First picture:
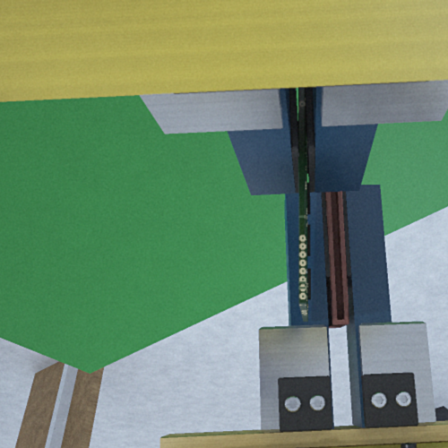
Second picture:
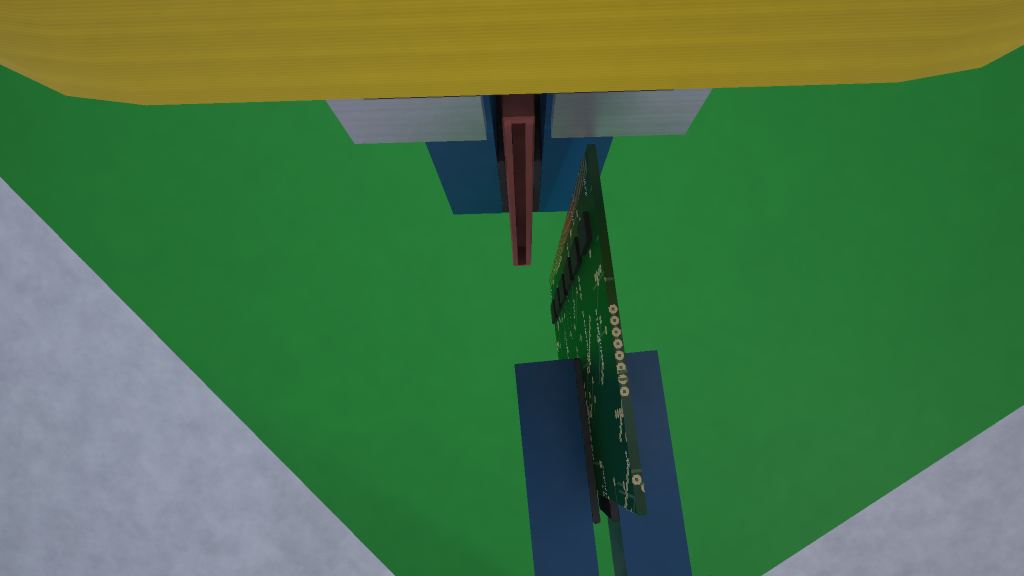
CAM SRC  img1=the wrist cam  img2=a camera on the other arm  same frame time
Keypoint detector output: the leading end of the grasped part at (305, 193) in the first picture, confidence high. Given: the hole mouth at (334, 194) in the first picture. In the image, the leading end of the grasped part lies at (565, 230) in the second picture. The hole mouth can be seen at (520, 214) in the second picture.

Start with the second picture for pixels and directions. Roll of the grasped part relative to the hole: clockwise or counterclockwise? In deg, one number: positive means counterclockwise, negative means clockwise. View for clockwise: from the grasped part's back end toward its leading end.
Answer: -2

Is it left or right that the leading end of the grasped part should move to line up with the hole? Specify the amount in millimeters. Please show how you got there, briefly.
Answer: Leading end at (565, 230), hole at (520, 214)
Gap along the axis ≈ 4.8 mm
Pushed straight in, it lands at (564, 211)
Its miss has a component of 43.9 px right
Scale that way ≈ 4.03 px/mm
Offset = 43.9 / 4.03 = 10.9 mm
Answer: left, 10.9 mm

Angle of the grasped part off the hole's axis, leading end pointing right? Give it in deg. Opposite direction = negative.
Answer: -4

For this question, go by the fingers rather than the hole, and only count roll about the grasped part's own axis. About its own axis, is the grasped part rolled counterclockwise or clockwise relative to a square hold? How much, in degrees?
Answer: clockwise, 2°
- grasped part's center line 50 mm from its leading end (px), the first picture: (302, 136)
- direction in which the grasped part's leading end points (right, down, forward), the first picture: [0.03, 0.18, 0.98]
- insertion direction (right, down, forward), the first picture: [-0.05, 0.19, 0.98]
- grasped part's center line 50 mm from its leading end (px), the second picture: (591, 438)
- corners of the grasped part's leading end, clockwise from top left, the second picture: (584, 150), (593, 149), (554, 275), (549, 275)
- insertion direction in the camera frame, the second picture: [-0.02, -0.97, 0.24]
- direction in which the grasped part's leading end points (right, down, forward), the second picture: [-0.09, -0.97, 0.24]
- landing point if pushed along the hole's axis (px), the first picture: (304, 197)

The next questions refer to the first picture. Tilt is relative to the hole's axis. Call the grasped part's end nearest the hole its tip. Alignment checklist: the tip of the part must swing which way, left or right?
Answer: left

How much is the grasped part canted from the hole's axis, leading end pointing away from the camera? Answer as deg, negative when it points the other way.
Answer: 1

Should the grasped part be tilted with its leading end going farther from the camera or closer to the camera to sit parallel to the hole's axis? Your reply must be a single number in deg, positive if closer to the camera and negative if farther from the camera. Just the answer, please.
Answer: 1
